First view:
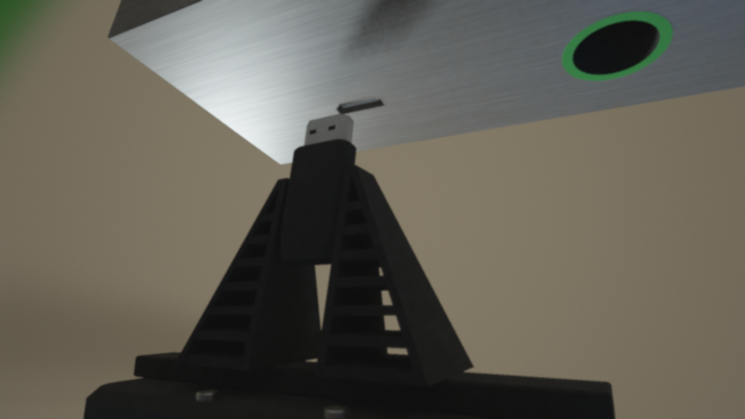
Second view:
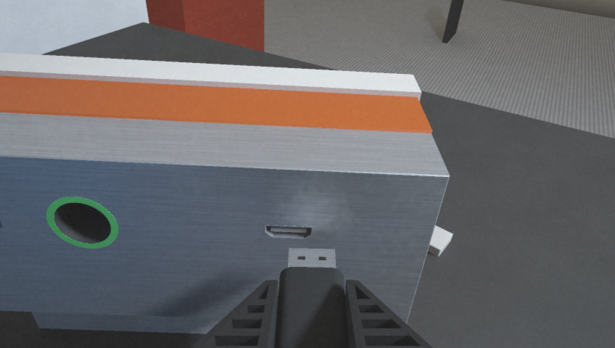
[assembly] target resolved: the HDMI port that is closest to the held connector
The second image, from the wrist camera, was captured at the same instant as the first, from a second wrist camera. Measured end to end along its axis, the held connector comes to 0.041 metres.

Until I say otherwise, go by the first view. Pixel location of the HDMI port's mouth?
[358, 105]
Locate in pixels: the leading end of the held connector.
[328, 120]
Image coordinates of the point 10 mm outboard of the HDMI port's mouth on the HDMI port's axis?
[355, 136]
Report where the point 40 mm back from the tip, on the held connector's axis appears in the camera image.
[310, 259]
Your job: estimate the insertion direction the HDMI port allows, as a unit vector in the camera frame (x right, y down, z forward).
[0.07, -0.93, 0.36]
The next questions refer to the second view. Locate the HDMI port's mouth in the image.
[288, 232]
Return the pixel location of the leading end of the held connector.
[311, 253]
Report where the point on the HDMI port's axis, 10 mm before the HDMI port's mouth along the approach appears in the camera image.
[287, 255]
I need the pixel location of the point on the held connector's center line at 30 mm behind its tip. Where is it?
[311, 339]
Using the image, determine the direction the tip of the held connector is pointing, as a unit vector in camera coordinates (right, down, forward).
[0.00, -0.58, 0.81]
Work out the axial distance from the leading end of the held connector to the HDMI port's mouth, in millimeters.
5.5 mm
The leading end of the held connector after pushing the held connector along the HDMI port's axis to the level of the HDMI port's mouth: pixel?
[311, 240]
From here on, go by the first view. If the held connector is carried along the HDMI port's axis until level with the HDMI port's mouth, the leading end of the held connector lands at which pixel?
[330, 104]
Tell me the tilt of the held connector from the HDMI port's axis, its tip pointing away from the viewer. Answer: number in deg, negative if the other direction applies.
0
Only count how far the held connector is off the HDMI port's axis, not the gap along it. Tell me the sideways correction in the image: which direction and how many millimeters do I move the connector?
Right, 8.0 mm
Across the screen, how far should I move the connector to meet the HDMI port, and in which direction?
8.0 mm to the right
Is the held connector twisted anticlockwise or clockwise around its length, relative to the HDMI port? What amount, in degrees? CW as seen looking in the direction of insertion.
Anticlockwise, 1°
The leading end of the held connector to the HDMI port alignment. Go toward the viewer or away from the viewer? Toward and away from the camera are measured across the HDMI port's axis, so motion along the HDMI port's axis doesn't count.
Toward
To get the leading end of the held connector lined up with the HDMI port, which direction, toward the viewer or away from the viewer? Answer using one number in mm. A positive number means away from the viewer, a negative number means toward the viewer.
-1.2
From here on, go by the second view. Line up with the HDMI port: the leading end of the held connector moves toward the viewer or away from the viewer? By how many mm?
Toward, 3.4 mm
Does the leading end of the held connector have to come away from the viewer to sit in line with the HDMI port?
No
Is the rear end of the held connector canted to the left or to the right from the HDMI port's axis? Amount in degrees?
0°
